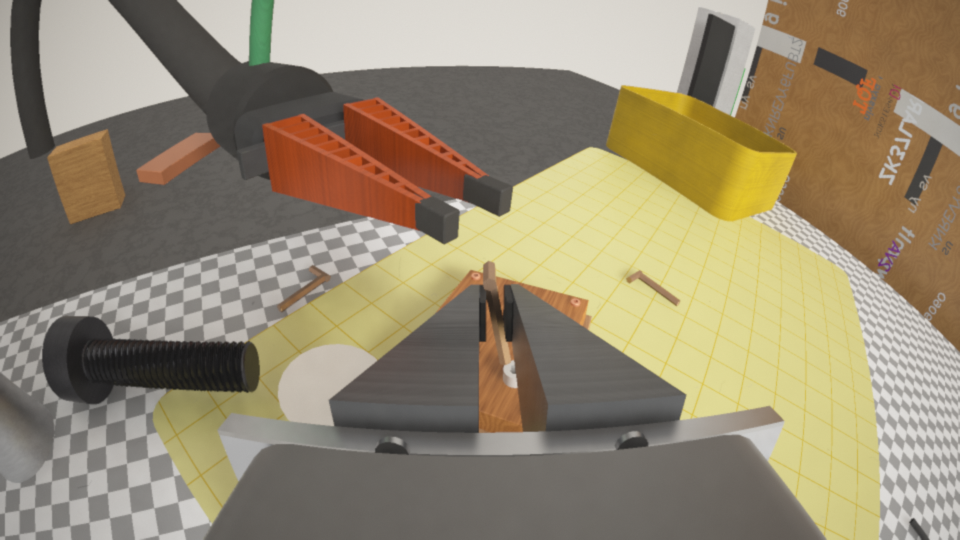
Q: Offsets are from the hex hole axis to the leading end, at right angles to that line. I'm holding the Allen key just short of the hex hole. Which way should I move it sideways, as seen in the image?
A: Right.
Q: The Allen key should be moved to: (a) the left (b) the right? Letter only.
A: b
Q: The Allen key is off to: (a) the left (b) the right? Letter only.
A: a
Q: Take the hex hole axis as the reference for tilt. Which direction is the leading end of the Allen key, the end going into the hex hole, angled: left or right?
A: right
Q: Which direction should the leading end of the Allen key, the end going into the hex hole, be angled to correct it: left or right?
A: left
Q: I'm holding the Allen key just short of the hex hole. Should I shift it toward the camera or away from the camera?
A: I should shift it away from the camera.
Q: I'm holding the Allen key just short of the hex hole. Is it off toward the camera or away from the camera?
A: It's off toward the camera.
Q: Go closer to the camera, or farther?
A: Farther.
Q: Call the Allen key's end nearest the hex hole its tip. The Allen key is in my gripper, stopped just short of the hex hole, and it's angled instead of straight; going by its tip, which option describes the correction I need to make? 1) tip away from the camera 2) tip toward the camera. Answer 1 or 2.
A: 1
